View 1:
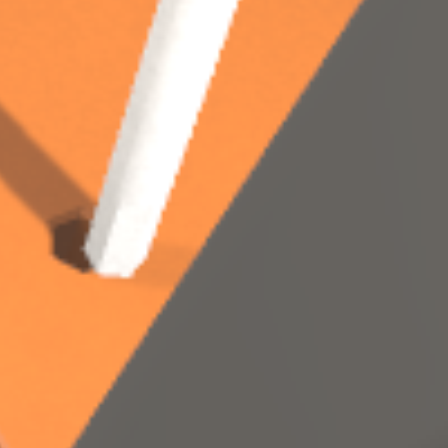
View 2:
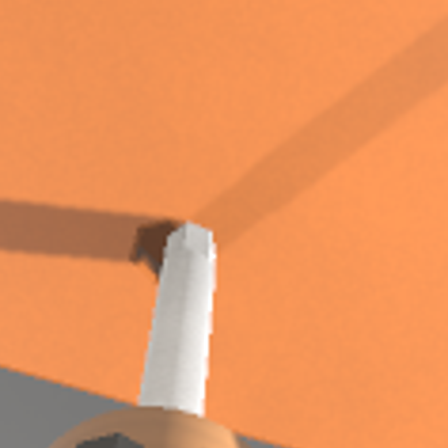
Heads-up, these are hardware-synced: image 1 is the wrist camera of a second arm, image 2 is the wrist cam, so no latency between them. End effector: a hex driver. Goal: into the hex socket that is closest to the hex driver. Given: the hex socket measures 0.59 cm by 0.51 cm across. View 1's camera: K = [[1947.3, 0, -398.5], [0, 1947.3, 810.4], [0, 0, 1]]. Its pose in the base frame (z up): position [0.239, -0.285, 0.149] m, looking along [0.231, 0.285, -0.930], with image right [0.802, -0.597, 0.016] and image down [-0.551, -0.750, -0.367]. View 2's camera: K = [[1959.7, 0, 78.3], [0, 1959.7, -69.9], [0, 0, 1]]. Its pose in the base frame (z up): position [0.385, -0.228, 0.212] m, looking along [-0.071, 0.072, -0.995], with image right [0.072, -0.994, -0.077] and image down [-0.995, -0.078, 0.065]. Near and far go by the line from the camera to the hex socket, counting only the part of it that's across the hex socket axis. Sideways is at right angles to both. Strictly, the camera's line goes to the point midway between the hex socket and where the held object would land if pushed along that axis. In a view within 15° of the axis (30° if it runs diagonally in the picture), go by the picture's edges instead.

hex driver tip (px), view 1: [114, 255]
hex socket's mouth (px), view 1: [83, 239]
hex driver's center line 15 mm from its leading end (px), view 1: [152, 139]
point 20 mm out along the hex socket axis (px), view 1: [147, 72]
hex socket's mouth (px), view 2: [163, 250]
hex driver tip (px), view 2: [191, 245]
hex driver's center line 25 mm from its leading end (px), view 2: [181, 325]
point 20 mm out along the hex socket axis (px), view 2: [155, 298]
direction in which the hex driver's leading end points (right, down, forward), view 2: [0.10, -0.13, 0.99]
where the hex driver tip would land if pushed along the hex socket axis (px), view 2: [191, 244]
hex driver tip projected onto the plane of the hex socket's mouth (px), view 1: [113, 257]
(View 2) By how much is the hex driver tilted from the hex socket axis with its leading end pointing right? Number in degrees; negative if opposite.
1
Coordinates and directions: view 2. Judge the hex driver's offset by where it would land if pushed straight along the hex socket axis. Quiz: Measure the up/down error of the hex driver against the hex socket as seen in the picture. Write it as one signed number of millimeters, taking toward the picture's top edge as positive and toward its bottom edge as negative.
+1 mm
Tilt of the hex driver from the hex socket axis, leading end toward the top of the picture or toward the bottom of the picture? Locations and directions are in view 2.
up
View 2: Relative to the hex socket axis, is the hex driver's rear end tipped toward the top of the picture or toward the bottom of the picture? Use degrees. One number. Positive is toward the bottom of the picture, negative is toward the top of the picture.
4
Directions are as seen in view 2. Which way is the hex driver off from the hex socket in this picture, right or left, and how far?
Right, 3 mm
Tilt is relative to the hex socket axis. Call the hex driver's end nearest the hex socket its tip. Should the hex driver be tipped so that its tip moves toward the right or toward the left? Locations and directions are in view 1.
Its tip should move toward the left.
